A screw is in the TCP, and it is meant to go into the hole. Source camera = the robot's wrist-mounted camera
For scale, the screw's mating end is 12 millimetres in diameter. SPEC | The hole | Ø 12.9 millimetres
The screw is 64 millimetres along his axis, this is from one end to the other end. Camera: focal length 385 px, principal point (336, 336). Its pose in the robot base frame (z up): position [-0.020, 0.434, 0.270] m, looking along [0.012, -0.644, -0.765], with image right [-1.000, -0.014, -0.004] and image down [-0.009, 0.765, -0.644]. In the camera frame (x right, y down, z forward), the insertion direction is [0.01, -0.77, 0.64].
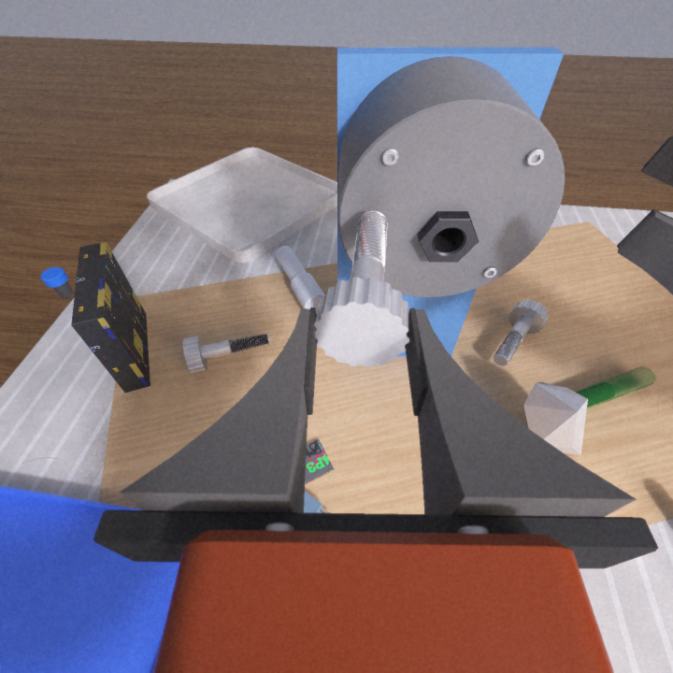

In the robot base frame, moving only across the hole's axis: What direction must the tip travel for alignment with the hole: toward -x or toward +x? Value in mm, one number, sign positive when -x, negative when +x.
33.2
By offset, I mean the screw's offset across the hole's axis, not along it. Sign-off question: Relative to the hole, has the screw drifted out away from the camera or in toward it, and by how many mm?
In toward the camera, 19.0 mm
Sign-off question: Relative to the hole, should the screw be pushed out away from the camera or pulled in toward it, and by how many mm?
Out away from the camera, 19.0 mm
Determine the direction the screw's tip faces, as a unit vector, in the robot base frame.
[-0.11, -0.99, -0.04]
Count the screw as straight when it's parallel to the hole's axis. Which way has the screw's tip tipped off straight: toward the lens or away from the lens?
Away from the lens, by 4°.
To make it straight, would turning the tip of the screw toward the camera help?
Yes
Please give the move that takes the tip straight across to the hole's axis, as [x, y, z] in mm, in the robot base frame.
[-33.2, 0.0, -9.7]
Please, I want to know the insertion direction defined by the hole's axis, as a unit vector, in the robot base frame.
[0.00, -1.00, 0.00]
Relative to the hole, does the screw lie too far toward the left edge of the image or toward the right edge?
It lies too far toward the left edge.
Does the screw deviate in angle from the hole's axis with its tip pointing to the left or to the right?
right
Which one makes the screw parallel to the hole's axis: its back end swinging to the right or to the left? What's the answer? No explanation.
right
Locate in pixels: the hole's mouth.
(448, 242)
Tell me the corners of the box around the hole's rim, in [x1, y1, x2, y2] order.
[433, 229, 464, 254]
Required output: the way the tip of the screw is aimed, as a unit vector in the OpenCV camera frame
[0.12, -0.74, 0.67]
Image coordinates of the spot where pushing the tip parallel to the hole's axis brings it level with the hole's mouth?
(373, 221)
